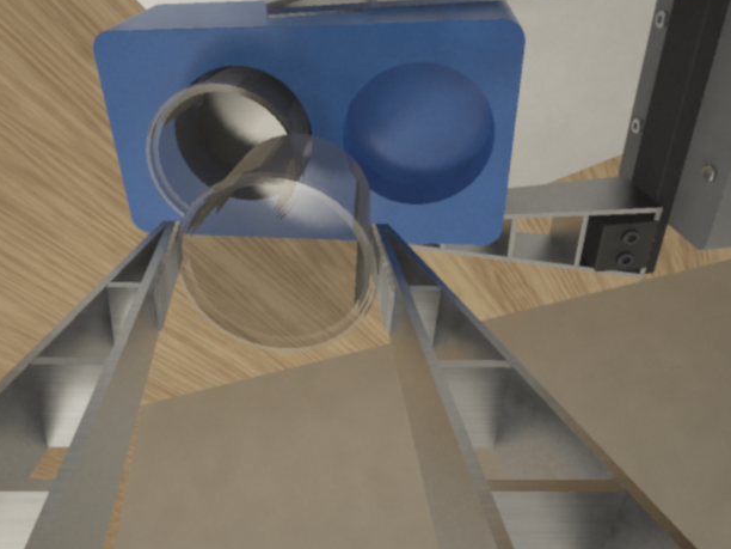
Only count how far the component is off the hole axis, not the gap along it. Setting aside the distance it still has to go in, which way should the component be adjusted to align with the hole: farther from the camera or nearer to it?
Nearer
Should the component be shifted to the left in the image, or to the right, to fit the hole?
It should be shifted to the right.
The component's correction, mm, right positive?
24.6 mm
